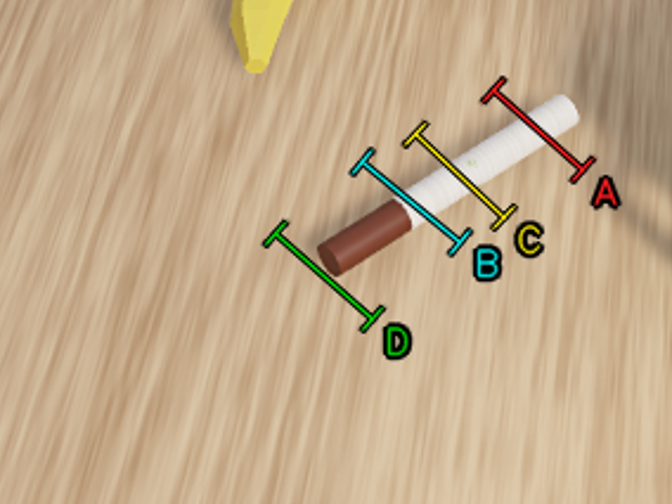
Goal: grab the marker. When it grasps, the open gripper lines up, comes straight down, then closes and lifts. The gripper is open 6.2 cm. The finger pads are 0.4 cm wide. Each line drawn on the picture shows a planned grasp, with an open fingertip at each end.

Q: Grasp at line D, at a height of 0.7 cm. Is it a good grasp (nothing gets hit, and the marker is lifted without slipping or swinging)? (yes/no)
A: no
